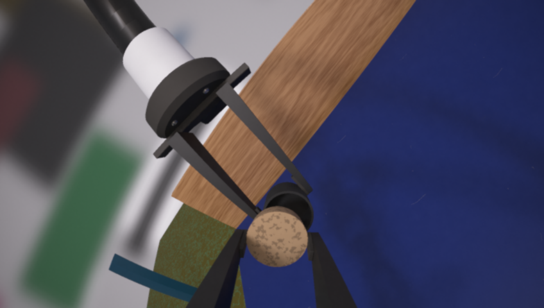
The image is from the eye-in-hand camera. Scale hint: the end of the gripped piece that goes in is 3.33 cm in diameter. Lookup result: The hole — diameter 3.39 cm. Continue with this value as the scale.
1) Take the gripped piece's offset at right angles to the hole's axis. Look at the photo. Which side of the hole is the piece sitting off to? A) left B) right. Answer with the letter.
A

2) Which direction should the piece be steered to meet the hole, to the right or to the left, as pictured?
It should be steered to the right.

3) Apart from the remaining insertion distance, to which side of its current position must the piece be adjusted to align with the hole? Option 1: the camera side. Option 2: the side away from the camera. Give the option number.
1

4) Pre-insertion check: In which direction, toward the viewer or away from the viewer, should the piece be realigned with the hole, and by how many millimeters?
Toward the viewer, 3 mm
